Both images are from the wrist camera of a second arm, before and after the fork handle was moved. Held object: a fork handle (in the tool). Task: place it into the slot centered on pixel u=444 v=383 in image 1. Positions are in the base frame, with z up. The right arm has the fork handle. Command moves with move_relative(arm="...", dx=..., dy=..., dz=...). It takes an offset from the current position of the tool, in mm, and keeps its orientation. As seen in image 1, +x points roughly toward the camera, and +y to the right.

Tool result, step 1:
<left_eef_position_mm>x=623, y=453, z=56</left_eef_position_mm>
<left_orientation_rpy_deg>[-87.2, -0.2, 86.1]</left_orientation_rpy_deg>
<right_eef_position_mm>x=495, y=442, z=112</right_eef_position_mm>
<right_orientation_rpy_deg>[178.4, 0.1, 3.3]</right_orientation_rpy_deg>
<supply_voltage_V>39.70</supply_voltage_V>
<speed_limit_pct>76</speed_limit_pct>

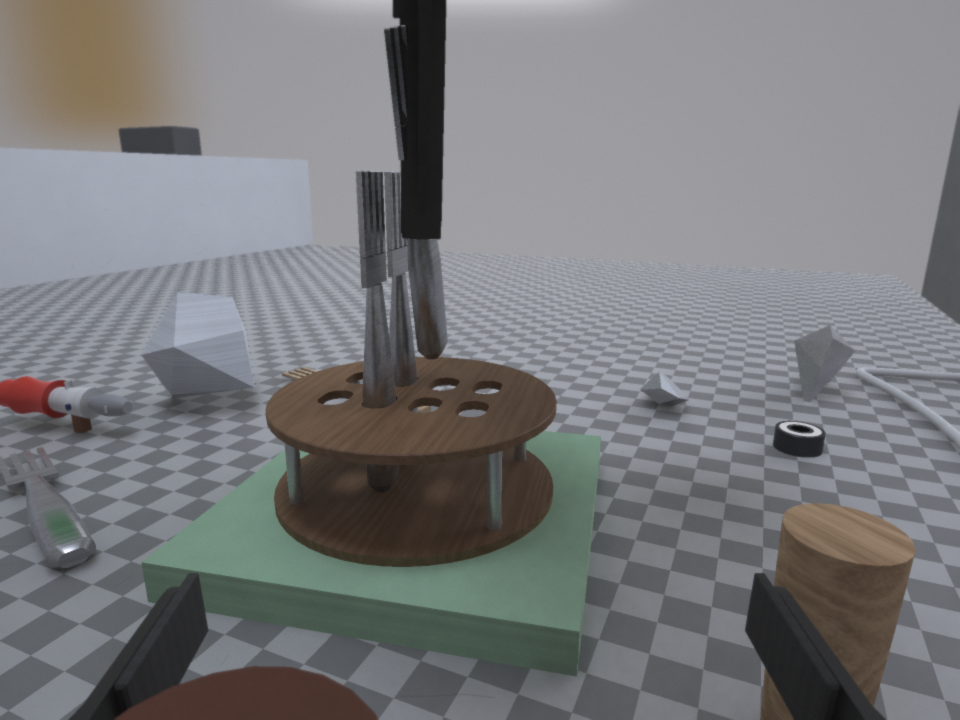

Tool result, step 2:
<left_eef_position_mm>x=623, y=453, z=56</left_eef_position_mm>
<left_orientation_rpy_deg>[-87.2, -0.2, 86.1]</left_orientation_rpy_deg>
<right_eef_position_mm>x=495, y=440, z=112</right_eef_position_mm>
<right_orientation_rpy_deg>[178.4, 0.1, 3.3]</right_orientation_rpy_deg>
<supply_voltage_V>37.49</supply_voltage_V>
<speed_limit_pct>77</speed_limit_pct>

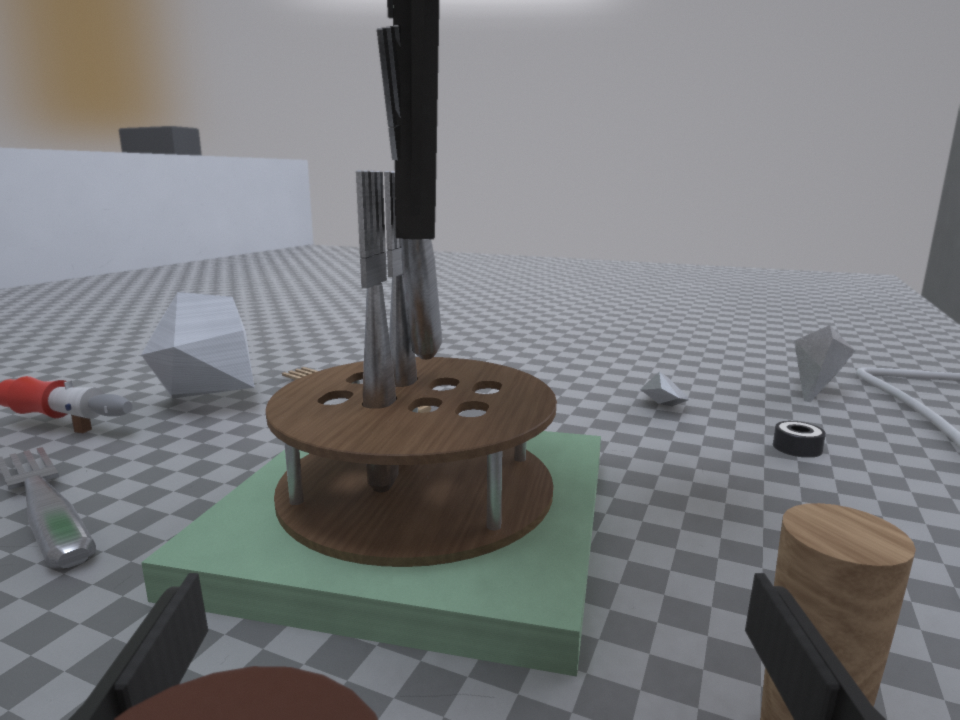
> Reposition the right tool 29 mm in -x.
move_relative(arm="right", dx=-29, dy=0, dz=0)
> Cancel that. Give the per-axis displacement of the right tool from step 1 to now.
x=0, y=-2, z=0
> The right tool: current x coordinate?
495
